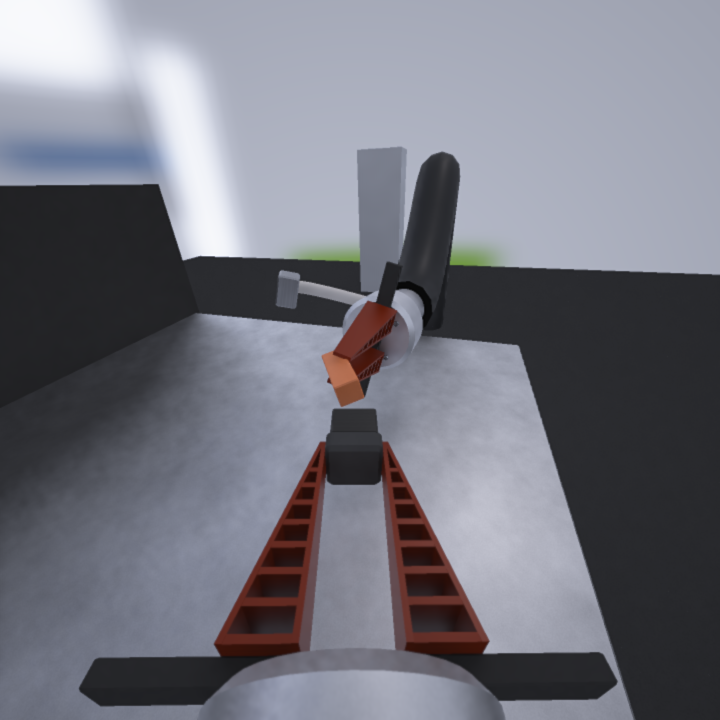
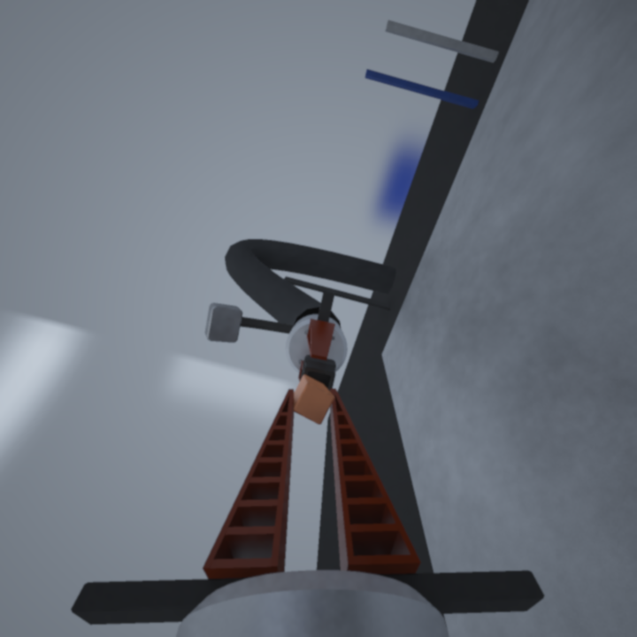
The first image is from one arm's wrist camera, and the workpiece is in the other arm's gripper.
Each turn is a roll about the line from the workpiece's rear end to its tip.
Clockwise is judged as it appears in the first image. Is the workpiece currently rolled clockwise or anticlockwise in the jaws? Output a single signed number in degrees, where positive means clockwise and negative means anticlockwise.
-28
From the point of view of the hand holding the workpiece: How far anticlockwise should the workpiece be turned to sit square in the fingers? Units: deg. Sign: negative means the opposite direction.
28
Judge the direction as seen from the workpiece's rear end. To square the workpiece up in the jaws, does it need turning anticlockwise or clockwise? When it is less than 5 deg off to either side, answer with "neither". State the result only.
anticlockwise
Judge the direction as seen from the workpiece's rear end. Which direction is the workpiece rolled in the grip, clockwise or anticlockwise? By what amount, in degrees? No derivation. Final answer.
28 deg clockwise
